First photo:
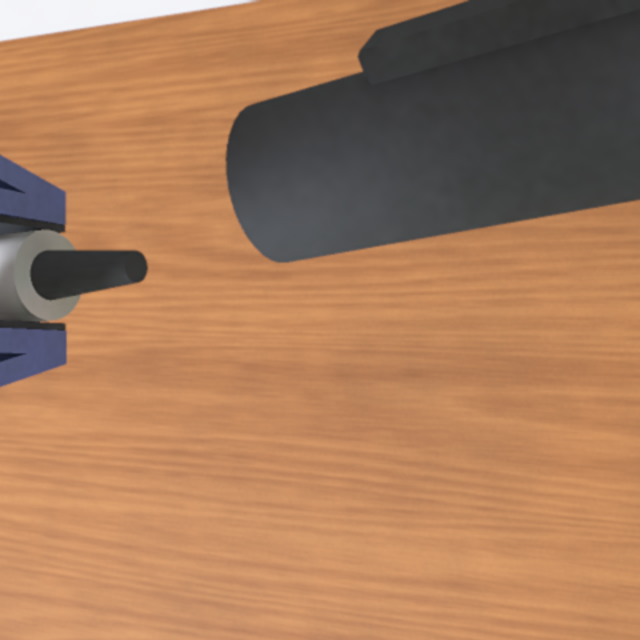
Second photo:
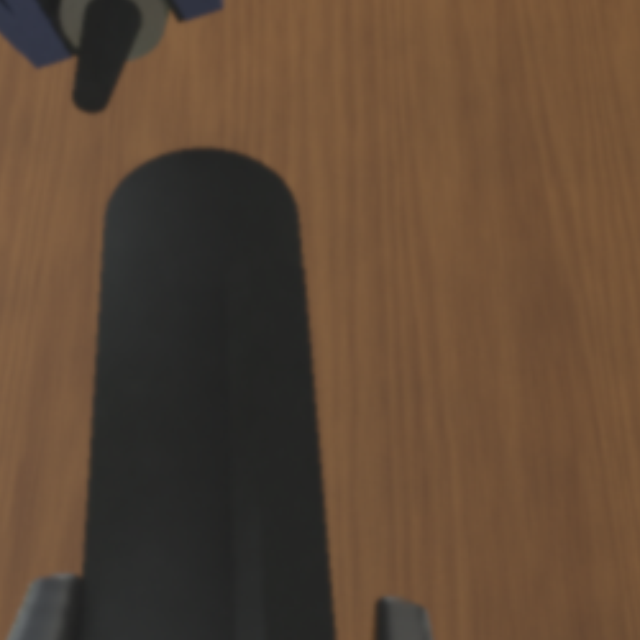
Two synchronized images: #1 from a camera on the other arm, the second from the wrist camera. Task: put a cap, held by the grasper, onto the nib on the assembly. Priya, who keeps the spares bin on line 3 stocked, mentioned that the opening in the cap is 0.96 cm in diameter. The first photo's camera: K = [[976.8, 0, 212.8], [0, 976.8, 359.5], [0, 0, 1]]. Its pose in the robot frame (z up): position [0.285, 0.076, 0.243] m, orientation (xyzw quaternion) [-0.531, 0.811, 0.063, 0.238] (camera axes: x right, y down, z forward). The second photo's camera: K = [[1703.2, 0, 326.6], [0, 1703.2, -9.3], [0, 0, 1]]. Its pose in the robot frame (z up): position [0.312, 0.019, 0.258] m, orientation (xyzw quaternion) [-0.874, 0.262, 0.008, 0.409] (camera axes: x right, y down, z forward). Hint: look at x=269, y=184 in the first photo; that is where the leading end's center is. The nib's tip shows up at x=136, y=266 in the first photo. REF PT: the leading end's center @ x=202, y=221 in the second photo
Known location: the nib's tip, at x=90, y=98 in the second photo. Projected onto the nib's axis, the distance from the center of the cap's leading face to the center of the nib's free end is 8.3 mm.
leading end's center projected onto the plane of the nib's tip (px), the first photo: x=190, y=196
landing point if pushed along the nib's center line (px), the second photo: x=214, y=145
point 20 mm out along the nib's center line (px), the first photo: x=352, y=244
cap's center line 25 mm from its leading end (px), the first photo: x=598, y=107

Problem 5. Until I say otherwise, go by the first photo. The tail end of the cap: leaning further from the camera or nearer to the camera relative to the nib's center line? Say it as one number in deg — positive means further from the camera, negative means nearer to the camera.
+6

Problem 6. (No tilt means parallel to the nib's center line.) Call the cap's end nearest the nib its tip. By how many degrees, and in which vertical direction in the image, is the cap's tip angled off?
4° down

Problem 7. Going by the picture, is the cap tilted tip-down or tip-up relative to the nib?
tip-down
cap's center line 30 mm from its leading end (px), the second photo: x=206, y=617

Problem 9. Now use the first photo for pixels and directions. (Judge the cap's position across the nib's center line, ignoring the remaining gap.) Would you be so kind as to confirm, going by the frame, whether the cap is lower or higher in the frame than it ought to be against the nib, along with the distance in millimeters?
Higher, 5.0 mm

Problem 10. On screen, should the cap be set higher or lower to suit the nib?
lower

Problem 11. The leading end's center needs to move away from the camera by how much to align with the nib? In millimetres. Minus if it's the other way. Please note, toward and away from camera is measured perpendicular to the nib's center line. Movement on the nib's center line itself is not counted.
-7.6

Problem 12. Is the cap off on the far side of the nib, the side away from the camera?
Yes
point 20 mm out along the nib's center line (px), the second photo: x=35, y=293
